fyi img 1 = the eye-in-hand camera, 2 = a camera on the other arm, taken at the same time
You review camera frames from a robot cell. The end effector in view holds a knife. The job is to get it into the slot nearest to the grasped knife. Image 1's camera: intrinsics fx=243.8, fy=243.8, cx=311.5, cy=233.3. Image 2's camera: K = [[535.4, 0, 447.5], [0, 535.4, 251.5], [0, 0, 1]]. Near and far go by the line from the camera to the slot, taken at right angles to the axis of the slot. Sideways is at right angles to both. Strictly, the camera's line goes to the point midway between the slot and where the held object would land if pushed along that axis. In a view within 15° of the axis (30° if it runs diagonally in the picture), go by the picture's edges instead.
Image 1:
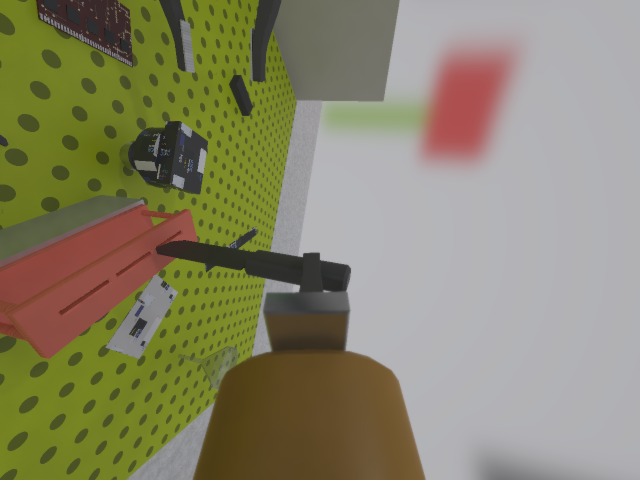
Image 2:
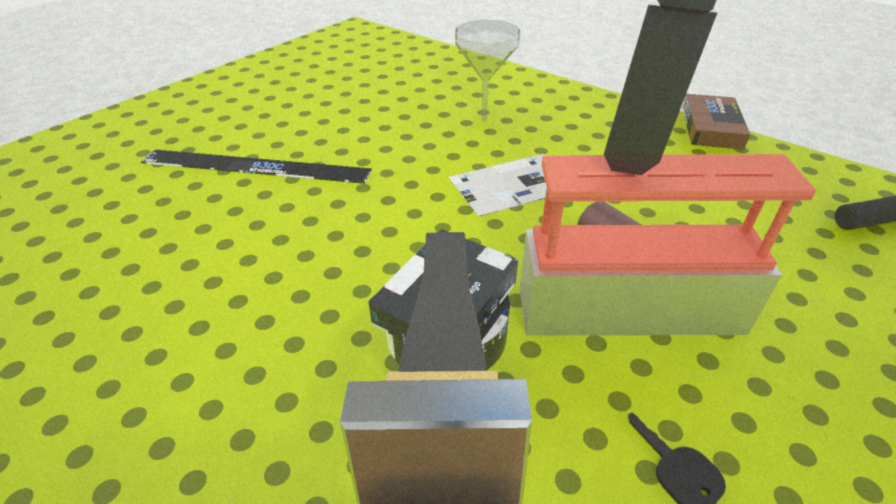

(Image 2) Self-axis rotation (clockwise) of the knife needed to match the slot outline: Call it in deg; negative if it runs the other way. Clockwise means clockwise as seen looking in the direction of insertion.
-9

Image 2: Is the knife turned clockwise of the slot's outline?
Yes.

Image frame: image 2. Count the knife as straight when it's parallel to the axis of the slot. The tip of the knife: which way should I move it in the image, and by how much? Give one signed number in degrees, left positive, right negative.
-4°

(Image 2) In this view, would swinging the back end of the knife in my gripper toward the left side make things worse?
No

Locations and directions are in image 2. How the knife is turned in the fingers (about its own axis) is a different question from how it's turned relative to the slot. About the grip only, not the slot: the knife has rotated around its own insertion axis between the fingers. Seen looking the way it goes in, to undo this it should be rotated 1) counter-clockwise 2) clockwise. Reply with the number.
1

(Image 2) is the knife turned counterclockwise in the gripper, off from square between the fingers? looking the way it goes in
no

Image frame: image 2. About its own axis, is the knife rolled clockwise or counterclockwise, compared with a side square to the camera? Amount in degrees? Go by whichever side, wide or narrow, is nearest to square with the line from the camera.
Counterclockwise, 14°

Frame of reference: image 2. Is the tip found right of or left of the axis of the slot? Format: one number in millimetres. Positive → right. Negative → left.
+7.9
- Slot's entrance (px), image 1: x=170, y=239
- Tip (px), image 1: x=163, y=245
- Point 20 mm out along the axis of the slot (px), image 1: x=193, y=243
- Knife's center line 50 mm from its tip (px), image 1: x=221, y=255
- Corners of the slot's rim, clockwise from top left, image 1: x=156, y=247, x=181, y=230, x=182, y=233, x=157, y=250
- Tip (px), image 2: x=626, y=172
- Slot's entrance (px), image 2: x=607, y=174
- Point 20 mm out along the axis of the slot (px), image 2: x=616, y=136
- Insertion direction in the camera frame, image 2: [0.01, 0.75, 0.66]
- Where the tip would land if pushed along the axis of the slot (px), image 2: x=625, y=174
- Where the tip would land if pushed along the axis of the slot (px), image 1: x=162, y=244
